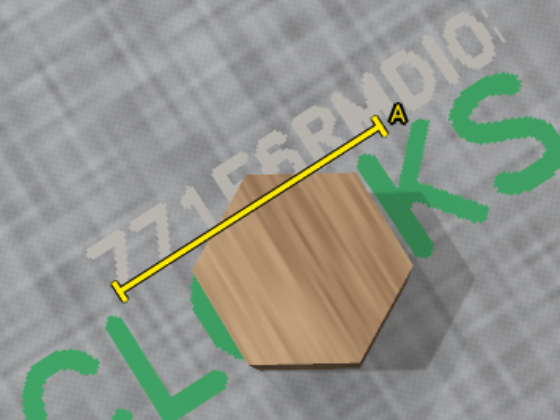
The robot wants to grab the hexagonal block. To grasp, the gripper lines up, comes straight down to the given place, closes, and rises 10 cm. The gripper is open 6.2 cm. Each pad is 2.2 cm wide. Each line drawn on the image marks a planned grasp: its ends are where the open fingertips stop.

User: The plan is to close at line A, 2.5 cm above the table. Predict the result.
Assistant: It's held firmly, and lifts cleanly.
